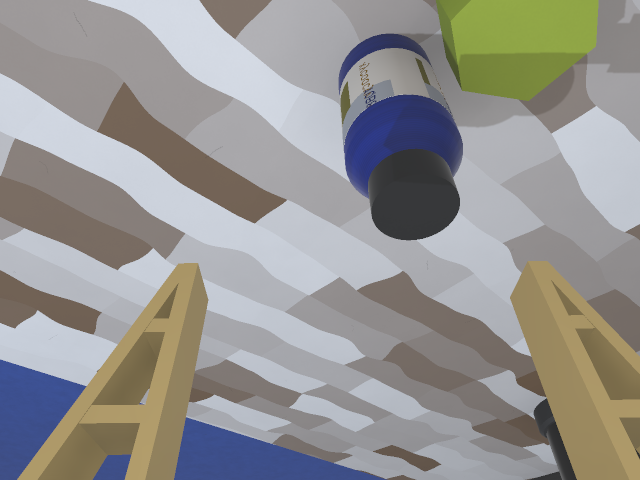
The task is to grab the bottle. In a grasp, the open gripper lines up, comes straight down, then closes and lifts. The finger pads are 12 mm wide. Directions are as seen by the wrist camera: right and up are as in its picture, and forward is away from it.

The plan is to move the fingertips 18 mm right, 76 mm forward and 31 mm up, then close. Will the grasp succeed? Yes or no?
Yes

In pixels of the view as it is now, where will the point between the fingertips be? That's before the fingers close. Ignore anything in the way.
(390, 181)
